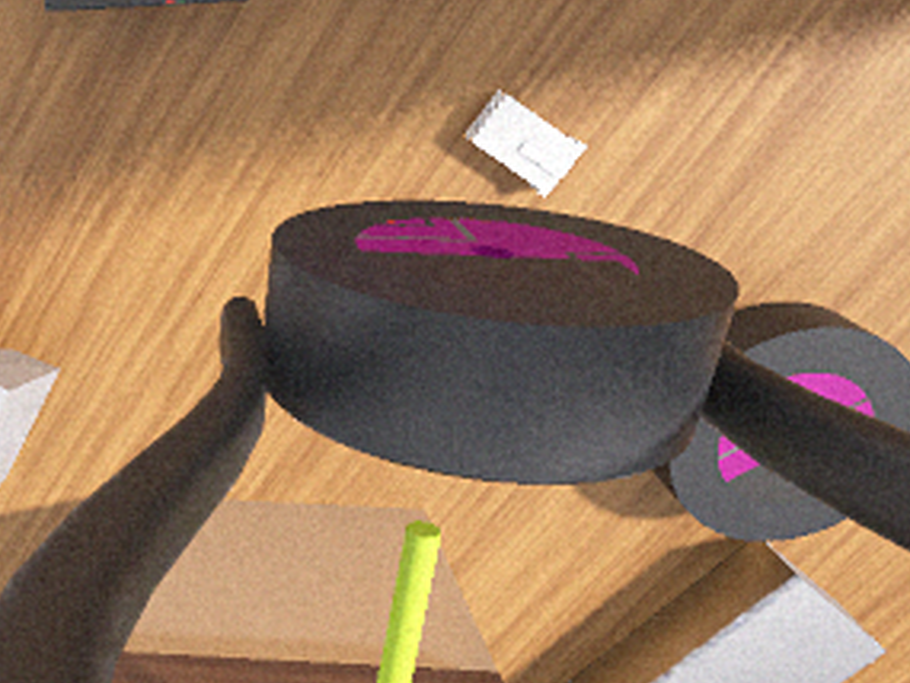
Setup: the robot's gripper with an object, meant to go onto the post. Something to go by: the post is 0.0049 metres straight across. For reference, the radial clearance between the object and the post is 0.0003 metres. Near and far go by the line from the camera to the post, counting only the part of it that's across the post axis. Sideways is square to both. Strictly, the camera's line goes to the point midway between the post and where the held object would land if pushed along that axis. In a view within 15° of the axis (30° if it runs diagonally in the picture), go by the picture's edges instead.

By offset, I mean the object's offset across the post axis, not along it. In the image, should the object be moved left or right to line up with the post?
Left
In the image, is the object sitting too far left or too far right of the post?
Right
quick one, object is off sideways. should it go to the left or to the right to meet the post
to the left
